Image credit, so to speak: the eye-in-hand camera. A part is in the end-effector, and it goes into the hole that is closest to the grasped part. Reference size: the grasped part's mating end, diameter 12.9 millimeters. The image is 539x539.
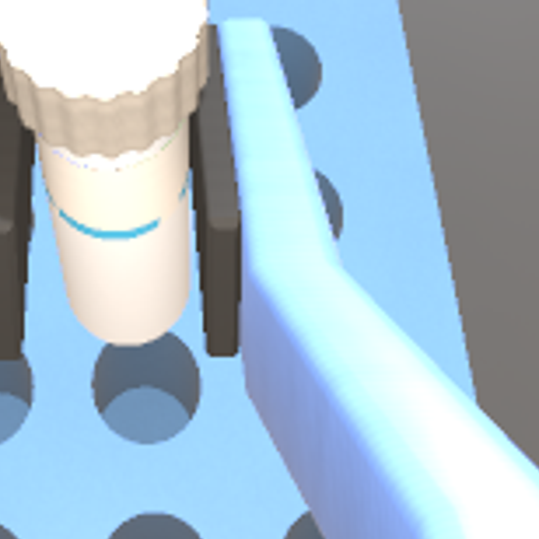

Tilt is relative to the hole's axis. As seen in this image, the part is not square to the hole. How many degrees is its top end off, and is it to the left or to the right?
1.8 degrees, to the left
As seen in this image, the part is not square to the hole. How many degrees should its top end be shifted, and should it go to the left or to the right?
1.8 degrees, to the right
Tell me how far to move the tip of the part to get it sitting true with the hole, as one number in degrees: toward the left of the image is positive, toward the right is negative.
1.8°
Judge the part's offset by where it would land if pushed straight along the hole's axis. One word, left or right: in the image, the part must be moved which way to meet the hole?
right
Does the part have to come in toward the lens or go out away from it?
out
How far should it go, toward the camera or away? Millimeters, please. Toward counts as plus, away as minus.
-1.5 mm
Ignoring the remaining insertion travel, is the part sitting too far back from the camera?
No.
